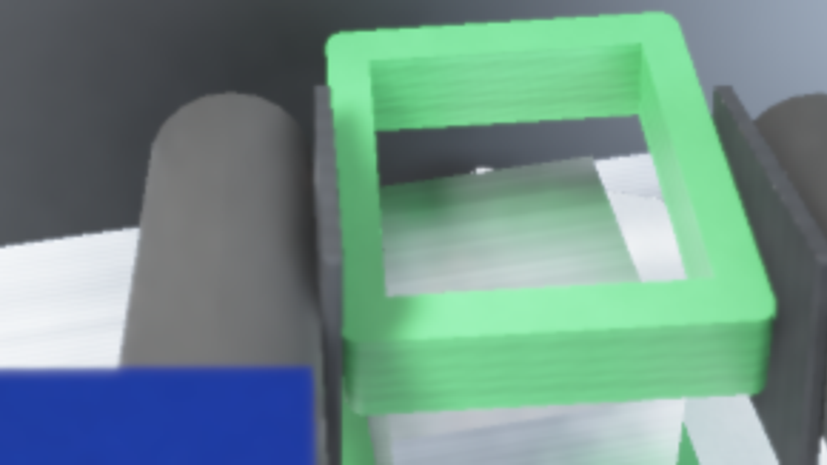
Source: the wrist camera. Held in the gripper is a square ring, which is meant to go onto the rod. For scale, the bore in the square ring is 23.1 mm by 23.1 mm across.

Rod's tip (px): (501, 285)
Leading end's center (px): (525, 232)
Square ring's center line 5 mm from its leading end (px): (525, 188)
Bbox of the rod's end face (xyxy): [342, 155, 686, 441]
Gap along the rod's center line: 6 mm
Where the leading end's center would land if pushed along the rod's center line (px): (523, 276)
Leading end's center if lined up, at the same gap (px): (502, 241)
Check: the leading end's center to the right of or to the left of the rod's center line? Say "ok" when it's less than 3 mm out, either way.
ok
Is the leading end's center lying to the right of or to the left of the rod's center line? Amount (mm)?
2 mm right
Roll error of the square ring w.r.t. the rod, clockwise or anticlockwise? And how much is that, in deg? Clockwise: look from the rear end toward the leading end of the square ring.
7° clockwise
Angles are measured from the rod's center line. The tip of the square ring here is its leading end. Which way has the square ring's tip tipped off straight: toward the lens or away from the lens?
Toward the lens, by 2°.
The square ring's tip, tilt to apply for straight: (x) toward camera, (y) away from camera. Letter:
y
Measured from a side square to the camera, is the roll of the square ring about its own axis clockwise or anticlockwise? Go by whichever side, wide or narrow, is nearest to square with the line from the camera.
Anticlockwise
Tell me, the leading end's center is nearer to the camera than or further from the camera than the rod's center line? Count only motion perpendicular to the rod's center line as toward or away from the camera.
Further
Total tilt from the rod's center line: 3°
